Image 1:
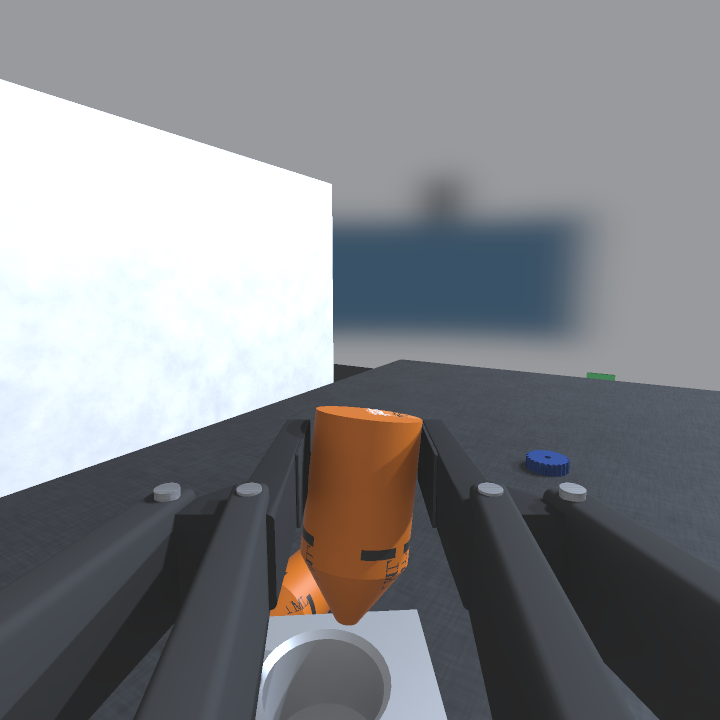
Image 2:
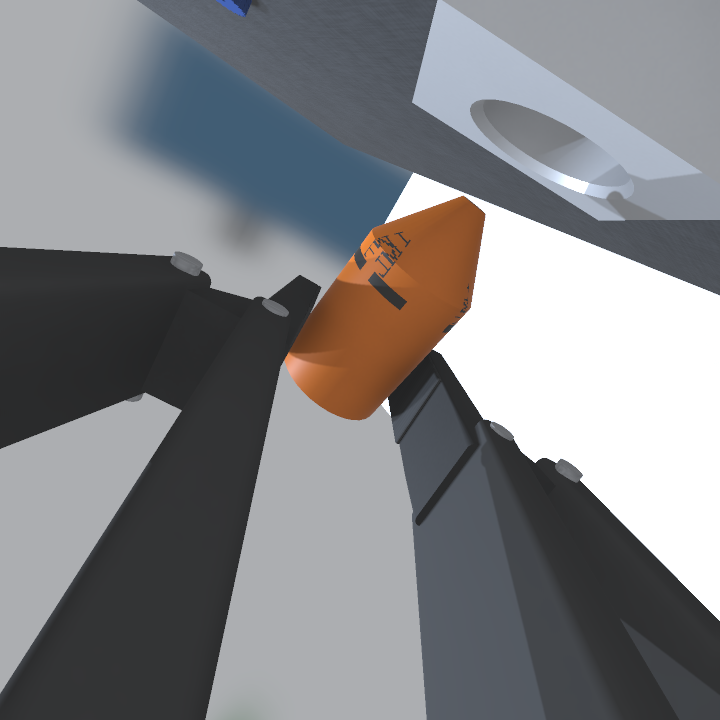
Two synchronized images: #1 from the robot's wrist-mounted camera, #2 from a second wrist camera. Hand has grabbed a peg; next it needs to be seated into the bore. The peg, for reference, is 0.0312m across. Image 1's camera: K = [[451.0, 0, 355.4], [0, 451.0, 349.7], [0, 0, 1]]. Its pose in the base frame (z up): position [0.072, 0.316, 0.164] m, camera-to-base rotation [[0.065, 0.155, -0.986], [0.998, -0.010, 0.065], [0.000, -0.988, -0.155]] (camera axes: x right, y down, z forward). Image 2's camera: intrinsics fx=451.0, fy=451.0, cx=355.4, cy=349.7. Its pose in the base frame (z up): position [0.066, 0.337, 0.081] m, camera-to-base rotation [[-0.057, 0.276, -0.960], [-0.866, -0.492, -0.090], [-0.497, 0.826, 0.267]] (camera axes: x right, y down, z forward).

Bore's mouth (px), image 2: (547, 152)
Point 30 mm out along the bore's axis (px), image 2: (468, 274)
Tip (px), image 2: (474, 204)
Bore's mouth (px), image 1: (323, 680)
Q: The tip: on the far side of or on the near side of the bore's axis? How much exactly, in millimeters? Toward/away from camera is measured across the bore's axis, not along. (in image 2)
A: Far side, 3 mm
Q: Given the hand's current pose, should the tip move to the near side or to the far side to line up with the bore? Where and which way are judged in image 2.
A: Near side
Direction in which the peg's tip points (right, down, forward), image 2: [0.58, -0.70, -0.42]
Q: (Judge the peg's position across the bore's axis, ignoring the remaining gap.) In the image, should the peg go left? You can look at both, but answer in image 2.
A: No
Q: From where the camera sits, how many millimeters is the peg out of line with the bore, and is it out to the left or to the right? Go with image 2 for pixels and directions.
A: 7 mm, to the left
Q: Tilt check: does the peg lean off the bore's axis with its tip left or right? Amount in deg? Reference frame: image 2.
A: Right, 9°
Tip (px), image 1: (346, 618)
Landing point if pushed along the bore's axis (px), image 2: (515, 139)
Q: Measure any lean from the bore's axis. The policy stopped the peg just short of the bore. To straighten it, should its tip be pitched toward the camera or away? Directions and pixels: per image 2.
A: Its tip should be pitched away from the camera.
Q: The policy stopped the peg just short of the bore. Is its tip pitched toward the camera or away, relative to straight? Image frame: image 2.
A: Its tip is pitched toward the camera.
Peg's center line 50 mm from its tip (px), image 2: (350, 354)
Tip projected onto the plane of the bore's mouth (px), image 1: (347, 667)
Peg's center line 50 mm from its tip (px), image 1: (365, 445)
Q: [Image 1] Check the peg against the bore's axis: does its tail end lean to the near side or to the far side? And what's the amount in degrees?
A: Far side, 10°
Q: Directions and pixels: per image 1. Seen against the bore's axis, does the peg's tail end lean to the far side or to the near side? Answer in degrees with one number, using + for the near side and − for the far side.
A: -10
